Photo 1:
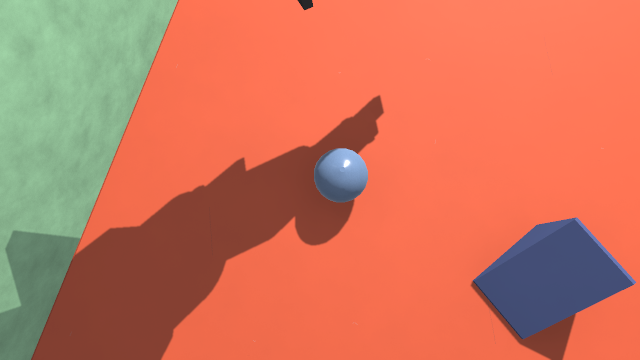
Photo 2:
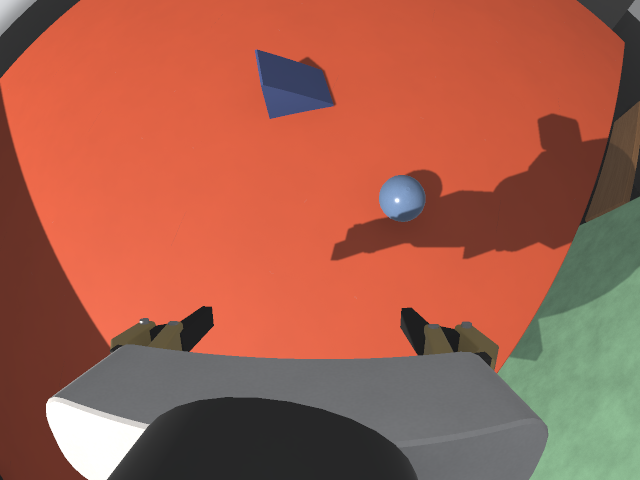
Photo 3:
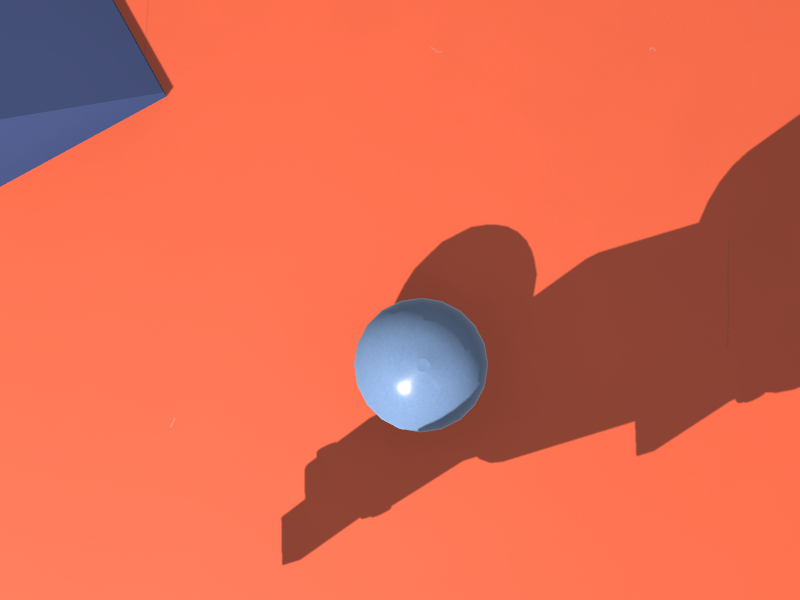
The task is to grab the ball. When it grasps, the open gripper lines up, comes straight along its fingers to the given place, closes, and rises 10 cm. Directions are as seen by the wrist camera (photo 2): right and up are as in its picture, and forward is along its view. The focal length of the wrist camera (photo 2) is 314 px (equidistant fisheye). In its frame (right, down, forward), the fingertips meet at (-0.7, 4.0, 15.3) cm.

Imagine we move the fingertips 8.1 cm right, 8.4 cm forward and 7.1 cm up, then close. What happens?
It's held firmly, and lifts cleanly.
